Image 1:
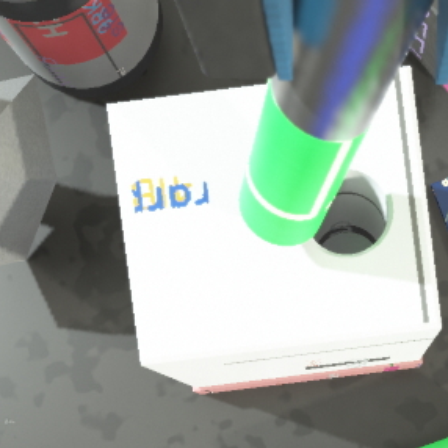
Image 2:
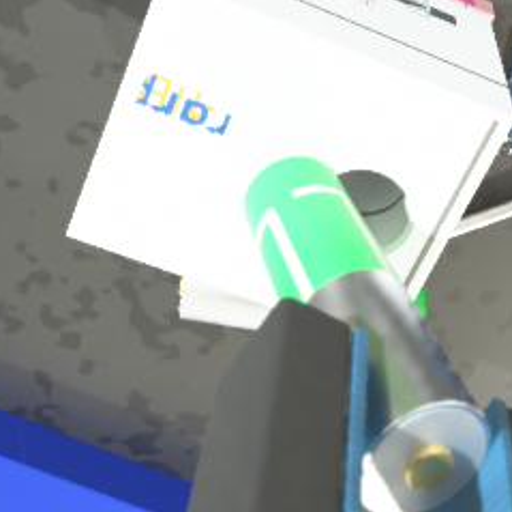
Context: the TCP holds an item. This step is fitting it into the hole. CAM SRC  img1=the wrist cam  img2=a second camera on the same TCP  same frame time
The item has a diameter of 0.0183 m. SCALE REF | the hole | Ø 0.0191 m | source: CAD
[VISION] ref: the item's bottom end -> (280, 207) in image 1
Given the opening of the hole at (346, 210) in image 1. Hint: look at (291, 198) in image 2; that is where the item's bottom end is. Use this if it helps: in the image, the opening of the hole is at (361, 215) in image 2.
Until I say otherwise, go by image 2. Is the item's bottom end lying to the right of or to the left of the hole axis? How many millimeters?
13.4 mm left

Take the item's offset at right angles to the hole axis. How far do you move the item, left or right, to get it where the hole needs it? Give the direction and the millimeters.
13.4 mm right
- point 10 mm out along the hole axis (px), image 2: (359, 245)
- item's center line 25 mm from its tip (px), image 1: (308, 134)

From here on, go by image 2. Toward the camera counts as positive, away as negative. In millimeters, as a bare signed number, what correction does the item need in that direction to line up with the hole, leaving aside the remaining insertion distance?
-4.7

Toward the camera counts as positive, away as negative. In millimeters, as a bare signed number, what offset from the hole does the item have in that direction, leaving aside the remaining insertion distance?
4.7
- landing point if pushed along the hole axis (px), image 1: (282, 215)
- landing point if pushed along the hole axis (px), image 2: (293, 186)

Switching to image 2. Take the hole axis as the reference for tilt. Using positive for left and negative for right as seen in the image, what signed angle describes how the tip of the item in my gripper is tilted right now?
21°

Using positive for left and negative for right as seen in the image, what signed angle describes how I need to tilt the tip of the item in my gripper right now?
-21°
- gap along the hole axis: 4.3 mm
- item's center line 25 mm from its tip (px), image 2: (331, 277)
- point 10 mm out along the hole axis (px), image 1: (345, 192)
